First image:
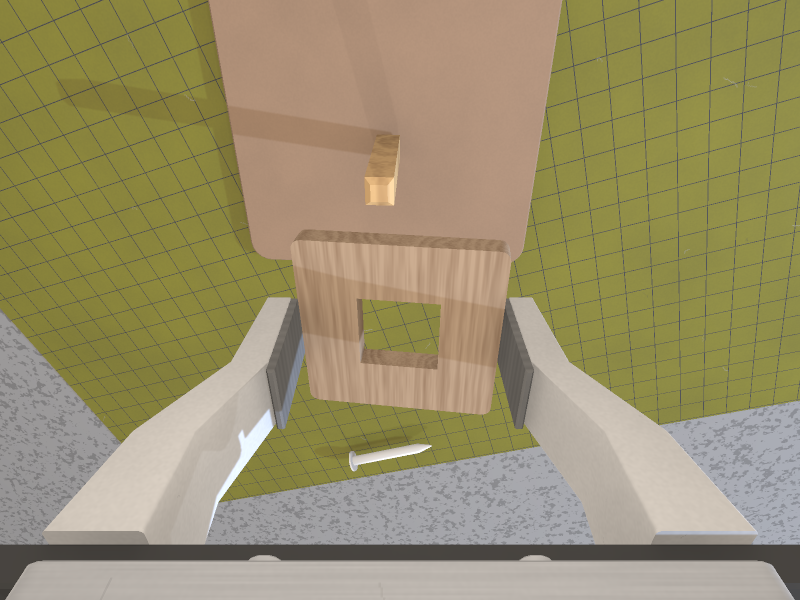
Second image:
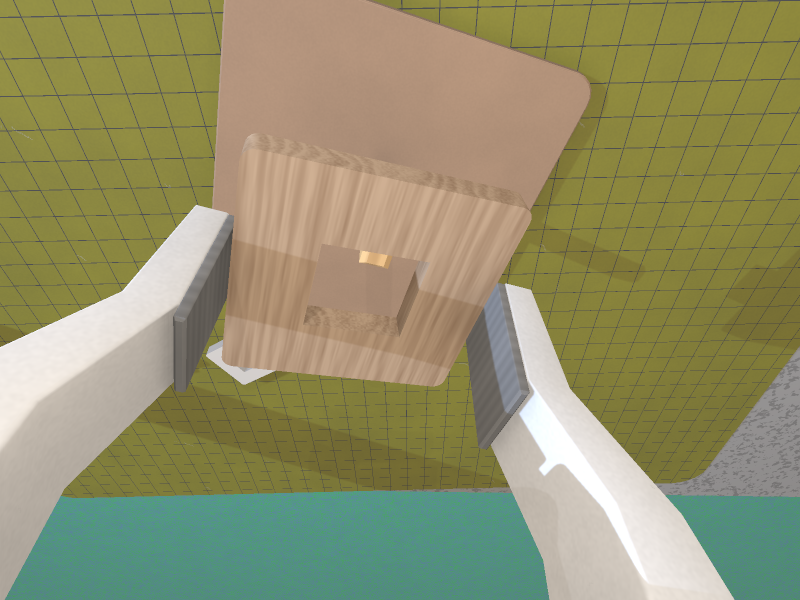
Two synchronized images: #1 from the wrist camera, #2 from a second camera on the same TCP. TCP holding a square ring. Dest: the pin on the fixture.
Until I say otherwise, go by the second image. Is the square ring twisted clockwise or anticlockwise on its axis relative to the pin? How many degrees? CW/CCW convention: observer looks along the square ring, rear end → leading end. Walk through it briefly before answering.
Across its leading end, its midline runs from (233, 254) to (474, 293)
Matched to the pin, that would run from (233, 254) to (474, 293)
So it's rolled about 0°
Answer: 0 deg

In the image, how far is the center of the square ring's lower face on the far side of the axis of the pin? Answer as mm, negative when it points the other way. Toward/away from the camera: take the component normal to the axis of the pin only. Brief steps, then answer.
The second image: leading end at (362, 275), pin at (377, 257)
The first image: leading end at (401, 321), pin at (379, 193)
Let g be the gap along the axis, d the offset away from the second image's camera, and s the offset to the right in the second image
s ≈ -3.4 mm
In the second image it looks 3.7 mm out along the axis: 0.59 g + 0.81 d + 0.02 s = 3.7
In the first image it looks 30.8 mm out along the axis: 0.36 g - 0.85 d + 0.39 s = 30.8
Solving: g = 36.8 mm, d = -22.2 mm
Answer: -22.2

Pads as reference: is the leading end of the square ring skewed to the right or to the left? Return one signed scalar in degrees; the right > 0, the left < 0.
-7

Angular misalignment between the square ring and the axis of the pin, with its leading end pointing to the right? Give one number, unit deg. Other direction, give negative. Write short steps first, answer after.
Leading end at (362, 275)
10 mm back along its center line: (365, 308)
If it were straight, that would be at (360, 308)
The difference has a component of 4.9 px to the right
At about 5.31 px/mm, that's 4.9 / 5.31 = 0.9 mm
Its rear end leans asin(0.9 / 10) = 5° that way, so its leading end points to the left
Answer: -5

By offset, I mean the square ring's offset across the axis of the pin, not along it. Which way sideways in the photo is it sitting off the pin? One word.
left

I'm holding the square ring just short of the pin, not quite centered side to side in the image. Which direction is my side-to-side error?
Leftward.

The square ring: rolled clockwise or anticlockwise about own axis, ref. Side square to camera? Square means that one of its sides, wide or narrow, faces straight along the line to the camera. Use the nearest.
Clockwise
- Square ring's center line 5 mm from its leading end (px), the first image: (399, 332)
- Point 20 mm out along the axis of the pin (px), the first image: (373, 220)
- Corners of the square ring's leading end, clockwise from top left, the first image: (297, 228), (511, 240), (489, 399), (317, 383)
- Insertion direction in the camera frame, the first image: [0.04, -0.54, 0.84]
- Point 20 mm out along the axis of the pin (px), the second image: (376, 303)
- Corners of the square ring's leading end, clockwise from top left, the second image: (245, 128), (526, 193), (436, 367), (225, 344)
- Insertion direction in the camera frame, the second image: [-0.02, -0.66, 0.75]
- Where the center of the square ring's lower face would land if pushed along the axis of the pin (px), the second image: (368, 187)
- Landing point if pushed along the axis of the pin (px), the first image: (405, 255)
